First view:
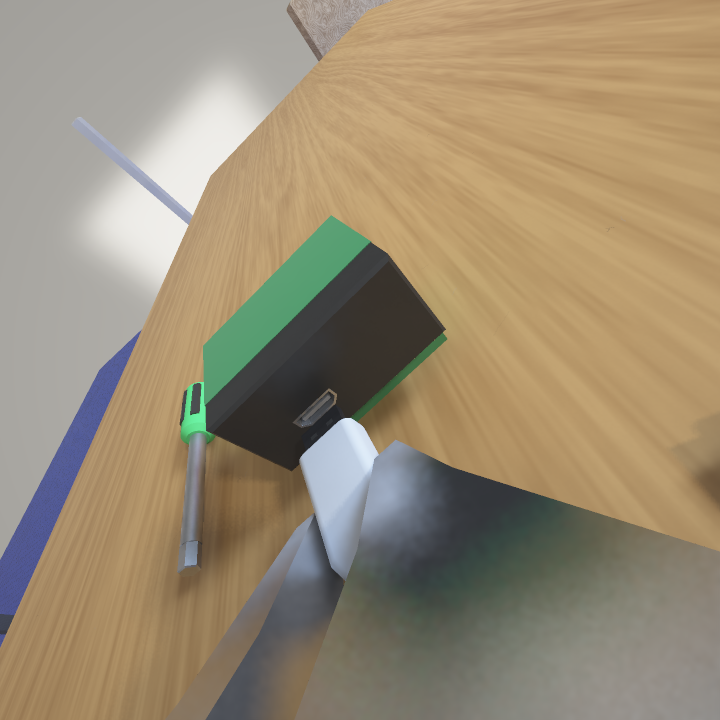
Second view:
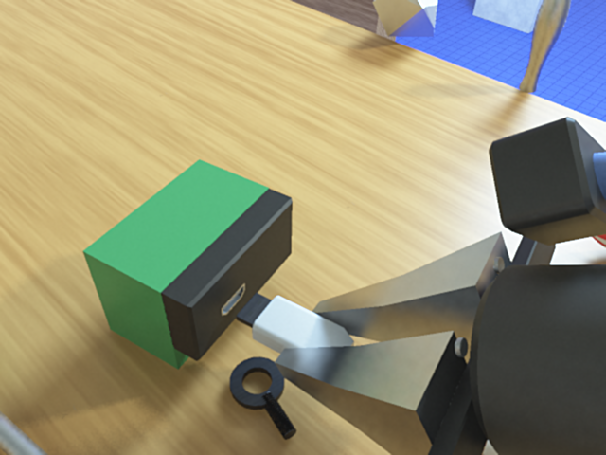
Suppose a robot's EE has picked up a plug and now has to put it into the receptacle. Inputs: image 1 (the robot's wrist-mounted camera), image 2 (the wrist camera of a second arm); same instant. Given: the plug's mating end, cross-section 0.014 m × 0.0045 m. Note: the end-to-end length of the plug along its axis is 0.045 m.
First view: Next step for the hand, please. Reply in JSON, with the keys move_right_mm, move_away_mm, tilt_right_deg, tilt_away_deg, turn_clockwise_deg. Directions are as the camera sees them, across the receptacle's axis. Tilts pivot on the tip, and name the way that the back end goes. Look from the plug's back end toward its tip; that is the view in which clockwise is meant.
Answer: {"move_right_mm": 0.0, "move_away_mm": 0.0, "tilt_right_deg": 0, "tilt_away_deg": 0, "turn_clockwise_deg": 0}
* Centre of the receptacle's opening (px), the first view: (317, 409)
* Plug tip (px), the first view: (322, 423)
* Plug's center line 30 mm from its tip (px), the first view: (358, 507)
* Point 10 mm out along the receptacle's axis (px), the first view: (326, 431)
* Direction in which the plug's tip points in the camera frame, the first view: [-0.36, -0.51, 0.78]
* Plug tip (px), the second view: (246, 307)
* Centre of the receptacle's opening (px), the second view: (233, 300)
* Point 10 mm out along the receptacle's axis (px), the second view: (253, 311)
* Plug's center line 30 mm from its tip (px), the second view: (310, 340)
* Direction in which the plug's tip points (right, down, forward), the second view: [-0.86, -0.37, 0.36]
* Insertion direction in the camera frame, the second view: [-0.86, -0.37, 0.36]
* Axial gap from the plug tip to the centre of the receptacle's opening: 6 mm
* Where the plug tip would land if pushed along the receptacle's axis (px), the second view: (233, 300)
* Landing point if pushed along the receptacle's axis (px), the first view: (317, 409)
